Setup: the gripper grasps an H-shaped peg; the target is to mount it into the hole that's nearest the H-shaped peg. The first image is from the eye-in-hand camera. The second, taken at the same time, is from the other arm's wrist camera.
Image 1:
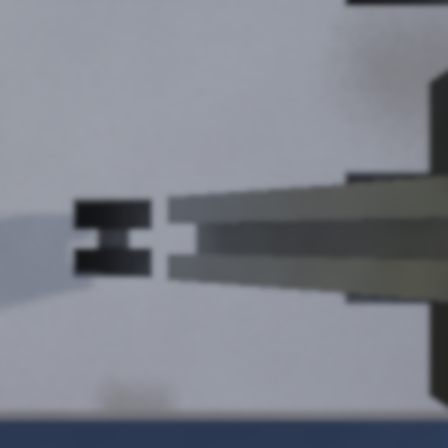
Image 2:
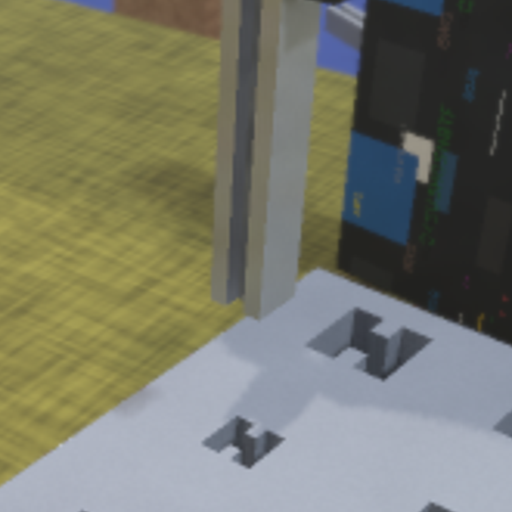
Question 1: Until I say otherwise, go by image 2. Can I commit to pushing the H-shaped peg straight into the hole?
Yes. It's lined up and straight, so push it straight in.
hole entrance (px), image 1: [112, 238]
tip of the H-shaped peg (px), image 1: [210, 238]
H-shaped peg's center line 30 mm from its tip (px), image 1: [405, 238]
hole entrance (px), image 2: [242, 441]
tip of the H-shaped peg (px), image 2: [252, 297]
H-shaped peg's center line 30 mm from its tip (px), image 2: [267, 71]
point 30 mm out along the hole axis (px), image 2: [254, 254]
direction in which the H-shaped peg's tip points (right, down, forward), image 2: [-0.01, 0.77, 0.64]
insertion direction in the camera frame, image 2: [0.00, 0.77, 0.64]
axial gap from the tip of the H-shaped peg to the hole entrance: 24 mm
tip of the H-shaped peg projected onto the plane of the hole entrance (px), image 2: [243, 440]
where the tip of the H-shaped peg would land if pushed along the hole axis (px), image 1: [111, 238]
